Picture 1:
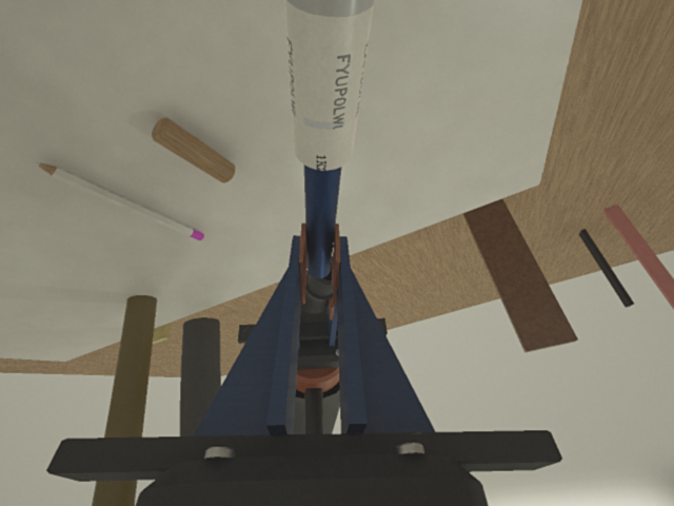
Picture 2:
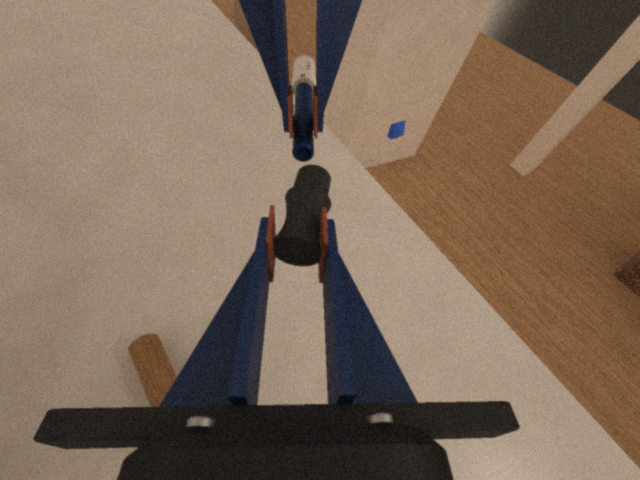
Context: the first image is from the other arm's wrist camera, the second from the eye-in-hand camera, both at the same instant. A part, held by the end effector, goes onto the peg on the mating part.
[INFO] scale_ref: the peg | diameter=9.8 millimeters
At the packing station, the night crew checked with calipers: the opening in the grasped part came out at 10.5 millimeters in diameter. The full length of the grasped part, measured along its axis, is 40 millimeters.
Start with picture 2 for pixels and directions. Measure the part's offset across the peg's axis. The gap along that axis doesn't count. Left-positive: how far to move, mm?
4.8 mm

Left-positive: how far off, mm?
-4.8 mm

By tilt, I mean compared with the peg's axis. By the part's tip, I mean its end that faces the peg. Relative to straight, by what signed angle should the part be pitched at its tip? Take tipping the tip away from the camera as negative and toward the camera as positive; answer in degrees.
-3°

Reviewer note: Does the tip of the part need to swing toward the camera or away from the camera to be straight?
The tip needs to swing 3° away from the camera.

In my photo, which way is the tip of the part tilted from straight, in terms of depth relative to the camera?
Toward the camera

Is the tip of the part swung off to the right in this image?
Yes.

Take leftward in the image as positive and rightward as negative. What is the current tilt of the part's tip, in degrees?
-10°

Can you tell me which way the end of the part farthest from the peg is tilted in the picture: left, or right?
Left

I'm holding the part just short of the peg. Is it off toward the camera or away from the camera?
It's off away from the camera.

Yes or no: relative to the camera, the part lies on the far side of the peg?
Yes

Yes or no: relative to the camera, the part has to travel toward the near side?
Yes
